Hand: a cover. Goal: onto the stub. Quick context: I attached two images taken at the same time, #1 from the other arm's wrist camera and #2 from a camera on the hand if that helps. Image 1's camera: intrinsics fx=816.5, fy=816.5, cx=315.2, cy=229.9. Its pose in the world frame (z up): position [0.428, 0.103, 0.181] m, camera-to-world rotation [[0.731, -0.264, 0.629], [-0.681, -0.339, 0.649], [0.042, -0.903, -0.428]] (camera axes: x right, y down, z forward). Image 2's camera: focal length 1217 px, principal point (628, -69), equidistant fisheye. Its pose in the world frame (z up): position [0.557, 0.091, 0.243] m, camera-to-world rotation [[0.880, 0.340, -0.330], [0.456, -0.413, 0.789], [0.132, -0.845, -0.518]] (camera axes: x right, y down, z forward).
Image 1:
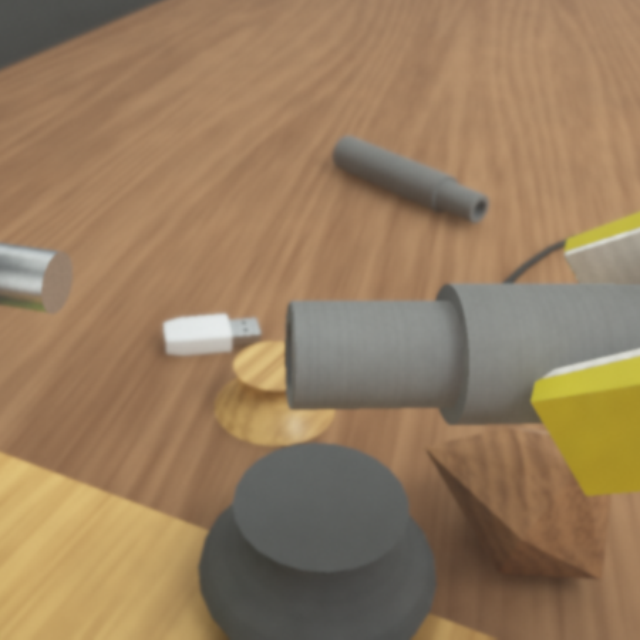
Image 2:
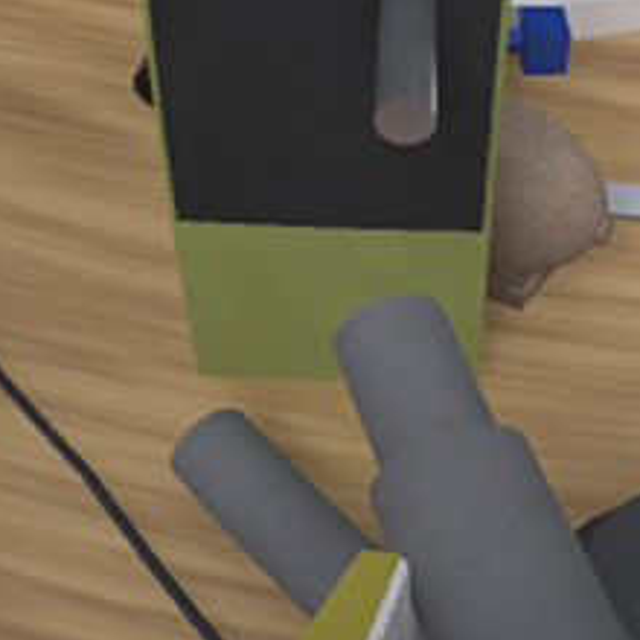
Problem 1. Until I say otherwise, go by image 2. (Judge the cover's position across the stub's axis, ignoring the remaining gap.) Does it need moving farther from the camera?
No.
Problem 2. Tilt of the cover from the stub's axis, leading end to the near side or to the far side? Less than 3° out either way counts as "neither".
neither
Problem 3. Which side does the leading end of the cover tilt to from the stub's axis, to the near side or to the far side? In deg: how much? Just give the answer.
Near side, 1.2°
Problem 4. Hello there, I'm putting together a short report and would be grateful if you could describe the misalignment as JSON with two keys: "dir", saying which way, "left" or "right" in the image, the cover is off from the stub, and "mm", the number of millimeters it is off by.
{"dir": "left", "mm": 2.0}
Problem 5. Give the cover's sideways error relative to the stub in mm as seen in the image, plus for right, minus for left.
-2.0 mm
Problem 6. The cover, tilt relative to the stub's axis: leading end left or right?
Left
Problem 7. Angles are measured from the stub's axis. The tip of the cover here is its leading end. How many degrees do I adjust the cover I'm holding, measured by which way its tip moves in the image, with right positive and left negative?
18.1°
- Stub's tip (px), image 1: (57, 282)
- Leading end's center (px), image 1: (289, 355)
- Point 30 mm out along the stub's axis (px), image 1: (243, 310)
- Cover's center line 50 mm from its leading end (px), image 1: (609, 352)
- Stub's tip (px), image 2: (405, 121)
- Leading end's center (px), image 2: (389, 331)
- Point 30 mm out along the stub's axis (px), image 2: (404, 264)
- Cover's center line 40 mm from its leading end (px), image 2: (498, 580)
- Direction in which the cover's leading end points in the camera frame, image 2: [-0.43, -0.54, 0.73]
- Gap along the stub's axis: 37.6 mm
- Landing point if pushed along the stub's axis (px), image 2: (392, 146)
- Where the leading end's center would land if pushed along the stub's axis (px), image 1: (54, 318)
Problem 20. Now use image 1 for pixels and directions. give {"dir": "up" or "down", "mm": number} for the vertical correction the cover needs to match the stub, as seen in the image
{"dir": "up", "mm": 5.5}
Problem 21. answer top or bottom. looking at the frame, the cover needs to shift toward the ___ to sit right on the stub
top
